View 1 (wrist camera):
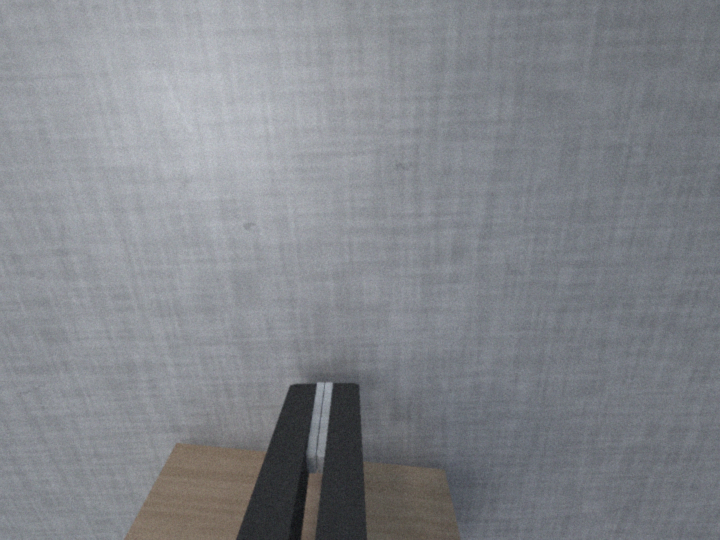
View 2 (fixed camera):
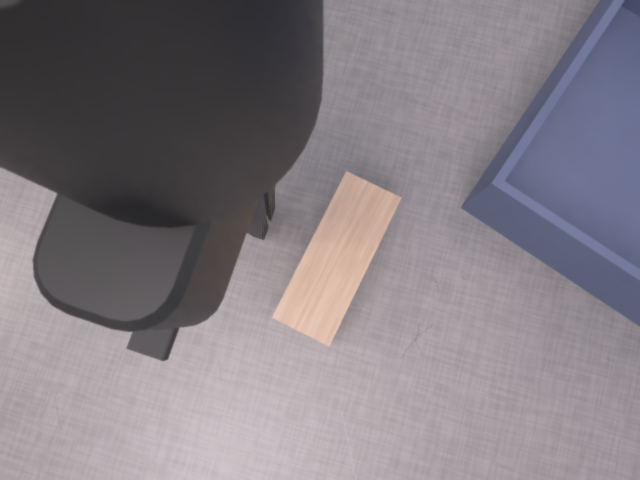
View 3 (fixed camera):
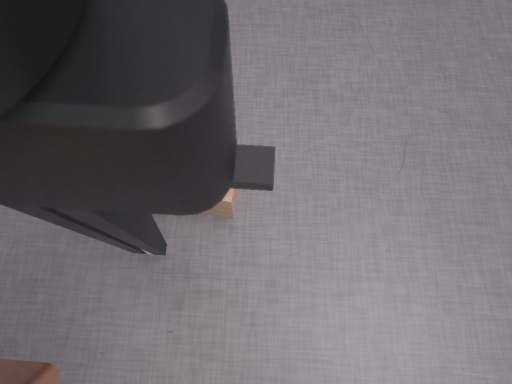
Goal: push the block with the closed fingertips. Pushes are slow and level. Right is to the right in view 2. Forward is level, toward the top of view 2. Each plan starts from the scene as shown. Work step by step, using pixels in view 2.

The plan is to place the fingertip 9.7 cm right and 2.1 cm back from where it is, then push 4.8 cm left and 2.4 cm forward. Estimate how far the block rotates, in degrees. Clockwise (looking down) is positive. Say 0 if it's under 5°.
Center of mass: [337, 259]
Path: [438, 261] to [351, 219]
Looking along the push, its line passes 2.6 cm right of the center of mass.
Pushing on the right turns it counterclockwise.
Answer: -27

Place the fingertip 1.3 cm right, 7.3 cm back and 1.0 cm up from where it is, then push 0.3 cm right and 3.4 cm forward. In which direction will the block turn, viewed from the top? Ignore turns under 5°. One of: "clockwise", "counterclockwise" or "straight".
Center of mass: [337, 259]
Path: [284, 358] to [291, 292]
Looking along the push, its line passes 2.2 cm left of the center of mass.
Pushing on the left turns it clockwise.
Answer: clockwise
